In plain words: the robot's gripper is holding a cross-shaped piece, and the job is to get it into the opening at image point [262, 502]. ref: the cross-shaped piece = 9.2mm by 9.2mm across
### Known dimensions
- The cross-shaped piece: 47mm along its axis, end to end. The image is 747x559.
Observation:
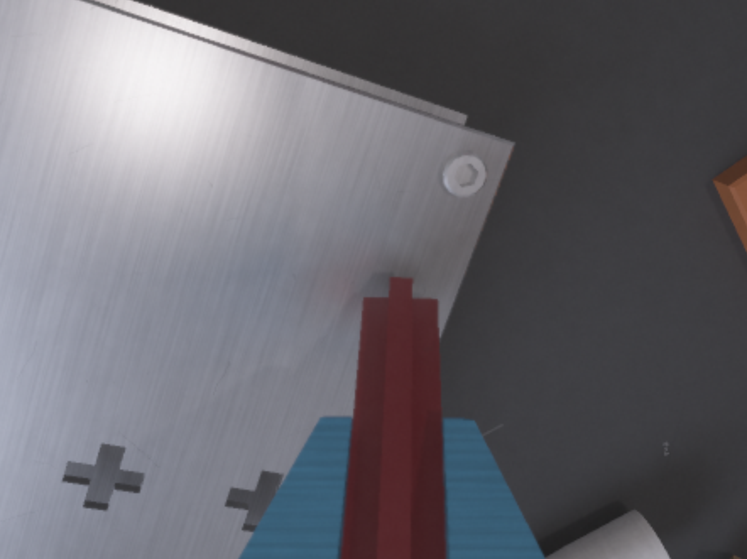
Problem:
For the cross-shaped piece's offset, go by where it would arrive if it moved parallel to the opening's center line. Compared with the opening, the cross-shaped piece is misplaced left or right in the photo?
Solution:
Right

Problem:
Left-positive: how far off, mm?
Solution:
-22.9 mm

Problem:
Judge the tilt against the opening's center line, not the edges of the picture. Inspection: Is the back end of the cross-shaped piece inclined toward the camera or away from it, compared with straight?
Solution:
The back end is inclined 16° away from the camera.

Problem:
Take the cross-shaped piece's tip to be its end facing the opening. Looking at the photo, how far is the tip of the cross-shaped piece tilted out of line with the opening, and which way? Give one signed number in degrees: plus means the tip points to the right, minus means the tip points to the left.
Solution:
15°

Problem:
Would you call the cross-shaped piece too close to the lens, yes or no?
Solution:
Yes

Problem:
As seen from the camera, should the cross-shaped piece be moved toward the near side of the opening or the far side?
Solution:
far

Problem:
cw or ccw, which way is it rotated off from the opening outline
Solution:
ccw

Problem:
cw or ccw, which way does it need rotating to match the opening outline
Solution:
cw

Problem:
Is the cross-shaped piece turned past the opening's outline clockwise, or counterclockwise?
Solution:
counterclockwise
